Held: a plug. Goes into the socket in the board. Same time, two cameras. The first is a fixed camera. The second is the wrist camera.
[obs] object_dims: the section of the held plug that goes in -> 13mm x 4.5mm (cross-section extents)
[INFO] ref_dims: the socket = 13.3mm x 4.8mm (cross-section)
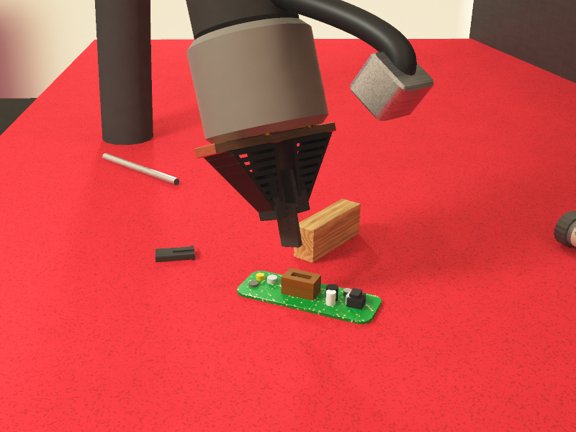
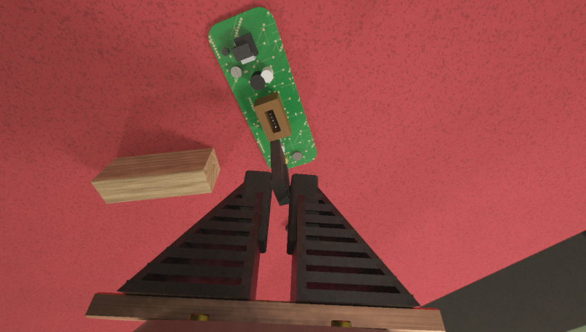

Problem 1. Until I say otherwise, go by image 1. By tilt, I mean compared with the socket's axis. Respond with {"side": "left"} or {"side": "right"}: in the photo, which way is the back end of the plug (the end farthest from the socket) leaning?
{"side": "left"}

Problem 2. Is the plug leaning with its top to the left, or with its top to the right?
Top to the left
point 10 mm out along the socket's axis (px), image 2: (272, 129)

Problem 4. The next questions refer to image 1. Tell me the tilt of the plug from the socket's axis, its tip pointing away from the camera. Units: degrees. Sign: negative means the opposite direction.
-5
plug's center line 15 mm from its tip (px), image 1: (288, 223)

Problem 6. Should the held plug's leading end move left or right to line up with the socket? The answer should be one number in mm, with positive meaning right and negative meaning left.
6.4

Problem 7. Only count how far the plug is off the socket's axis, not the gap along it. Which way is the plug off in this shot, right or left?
It's off to the left.
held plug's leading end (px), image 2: (277, 150)

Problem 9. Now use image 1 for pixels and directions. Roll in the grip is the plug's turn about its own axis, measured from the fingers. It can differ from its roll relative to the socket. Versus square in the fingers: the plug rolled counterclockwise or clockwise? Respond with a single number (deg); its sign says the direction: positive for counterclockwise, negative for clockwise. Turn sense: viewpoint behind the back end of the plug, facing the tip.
17

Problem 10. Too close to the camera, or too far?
Too far.

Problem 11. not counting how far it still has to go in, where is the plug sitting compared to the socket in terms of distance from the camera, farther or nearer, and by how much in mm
farther, 2.0 mm
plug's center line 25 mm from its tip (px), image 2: (280, 189)
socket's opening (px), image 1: (301, 275)
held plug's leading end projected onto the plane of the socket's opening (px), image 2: (278, 132)
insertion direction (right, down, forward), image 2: [-0.05, -0.56, 0.83]
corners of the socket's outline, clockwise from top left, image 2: (264, 112), (272, 109), (281, 130), (273, 133)

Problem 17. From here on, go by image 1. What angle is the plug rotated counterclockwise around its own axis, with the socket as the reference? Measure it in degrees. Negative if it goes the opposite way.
-6

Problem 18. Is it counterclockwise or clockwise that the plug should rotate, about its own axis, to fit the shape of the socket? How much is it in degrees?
counterclockwise, 6 degrees
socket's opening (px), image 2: (272, 121)
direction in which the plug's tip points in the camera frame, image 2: [-0.09, -0.70, 0.71]
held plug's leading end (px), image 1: (291, 245)
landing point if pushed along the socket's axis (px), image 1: (291, 274)

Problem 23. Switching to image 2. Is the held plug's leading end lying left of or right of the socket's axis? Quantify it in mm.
right, 3.0 mm
